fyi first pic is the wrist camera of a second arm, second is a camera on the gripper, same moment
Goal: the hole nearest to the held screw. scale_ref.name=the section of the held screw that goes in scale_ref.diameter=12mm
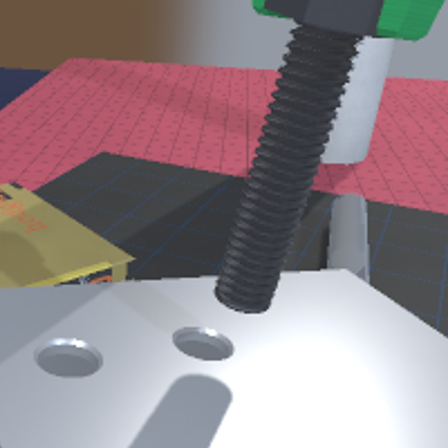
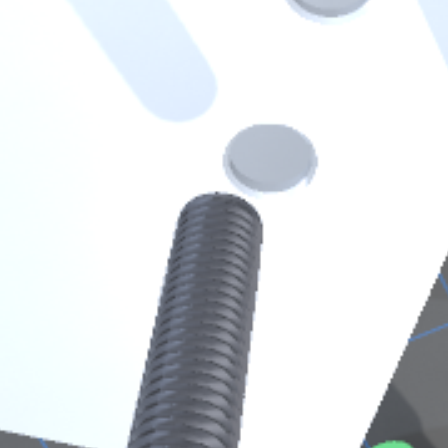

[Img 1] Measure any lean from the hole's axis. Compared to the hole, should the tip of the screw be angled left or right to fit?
Right.
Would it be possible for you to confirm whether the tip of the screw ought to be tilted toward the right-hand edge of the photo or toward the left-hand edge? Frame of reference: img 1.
It ought to be tilted toward the right-hand edge.
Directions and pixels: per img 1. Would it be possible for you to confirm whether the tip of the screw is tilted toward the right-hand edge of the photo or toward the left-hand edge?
It is tilted toward the left-hand edge.
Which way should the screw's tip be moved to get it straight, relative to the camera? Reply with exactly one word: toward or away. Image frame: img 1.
toward
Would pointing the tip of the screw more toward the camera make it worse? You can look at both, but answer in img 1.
No
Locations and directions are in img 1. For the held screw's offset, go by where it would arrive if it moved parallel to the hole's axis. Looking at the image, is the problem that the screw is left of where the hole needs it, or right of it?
It's right of it.
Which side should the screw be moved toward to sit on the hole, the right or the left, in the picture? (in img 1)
left
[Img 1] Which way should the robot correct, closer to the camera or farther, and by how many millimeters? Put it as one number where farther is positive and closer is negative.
+4 mm
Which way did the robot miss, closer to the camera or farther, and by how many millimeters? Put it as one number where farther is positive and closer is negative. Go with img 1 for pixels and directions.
-4 mm
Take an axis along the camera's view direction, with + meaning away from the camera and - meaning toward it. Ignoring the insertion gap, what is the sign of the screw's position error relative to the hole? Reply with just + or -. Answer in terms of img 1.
-
